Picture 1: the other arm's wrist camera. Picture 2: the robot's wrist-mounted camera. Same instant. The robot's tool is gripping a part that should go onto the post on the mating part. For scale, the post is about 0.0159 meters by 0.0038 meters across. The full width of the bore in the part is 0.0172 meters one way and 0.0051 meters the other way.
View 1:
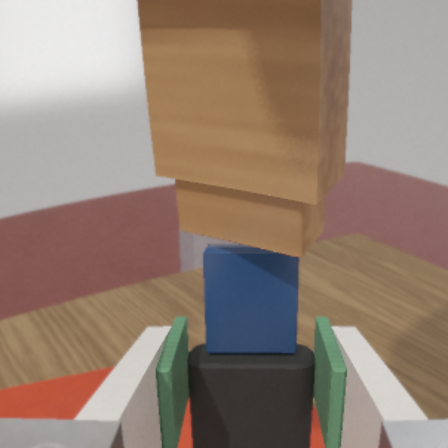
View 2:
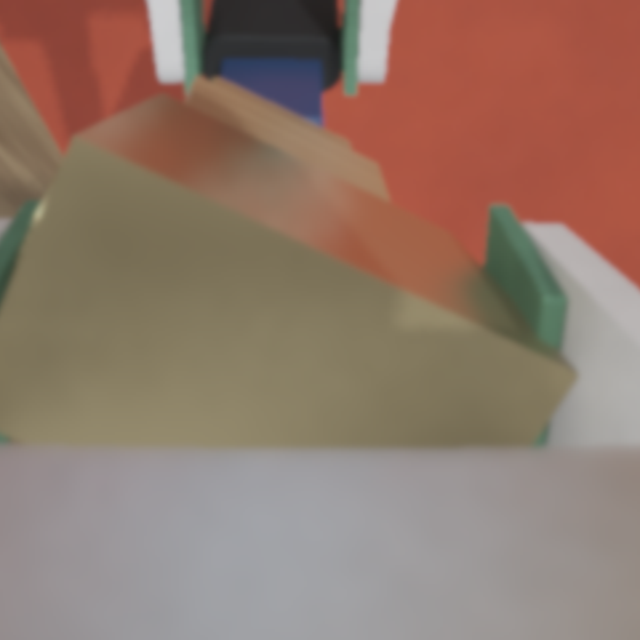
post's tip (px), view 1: x=251, y=245
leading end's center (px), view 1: x=251, y=230
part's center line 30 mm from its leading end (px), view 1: x=245, y=49
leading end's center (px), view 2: x=268, y=138
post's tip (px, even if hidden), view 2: x=268, y=131
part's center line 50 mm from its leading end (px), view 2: x=267, y=274
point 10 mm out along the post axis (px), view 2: x=266, y=170
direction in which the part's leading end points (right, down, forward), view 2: [-0.03, -0.41, 0.91]
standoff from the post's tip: 2.6 mm
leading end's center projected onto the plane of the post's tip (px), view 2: x=268, y=128
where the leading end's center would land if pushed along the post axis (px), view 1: x=251, y=246
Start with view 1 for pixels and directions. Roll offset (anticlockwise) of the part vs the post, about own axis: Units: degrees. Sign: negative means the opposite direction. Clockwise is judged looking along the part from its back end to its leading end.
-26.0
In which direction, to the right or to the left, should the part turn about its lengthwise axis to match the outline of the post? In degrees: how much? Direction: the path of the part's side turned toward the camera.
right, 26.0°
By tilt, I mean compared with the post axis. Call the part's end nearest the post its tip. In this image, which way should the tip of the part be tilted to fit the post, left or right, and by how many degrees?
Left, 1.6 degrees
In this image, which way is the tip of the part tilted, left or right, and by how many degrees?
Right, 1.6 degrees
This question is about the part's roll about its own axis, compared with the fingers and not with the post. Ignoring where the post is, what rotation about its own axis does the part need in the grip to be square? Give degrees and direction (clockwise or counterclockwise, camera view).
26.0° counterclockwise
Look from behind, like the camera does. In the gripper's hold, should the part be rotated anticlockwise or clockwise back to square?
It should be rotated anticlockwise by 26.0 degrees.
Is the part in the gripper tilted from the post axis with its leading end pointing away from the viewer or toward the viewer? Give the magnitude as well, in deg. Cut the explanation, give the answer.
away, 17.5°
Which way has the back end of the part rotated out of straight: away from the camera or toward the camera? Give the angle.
Toward the camera, 17.5°
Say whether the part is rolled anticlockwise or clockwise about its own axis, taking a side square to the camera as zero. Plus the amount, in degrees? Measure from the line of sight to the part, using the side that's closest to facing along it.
clockwise, 27.8°
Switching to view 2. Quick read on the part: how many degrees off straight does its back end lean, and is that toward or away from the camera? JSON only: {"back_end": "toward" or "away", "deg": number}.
{"back_end": "toward", "deg": 17.6}
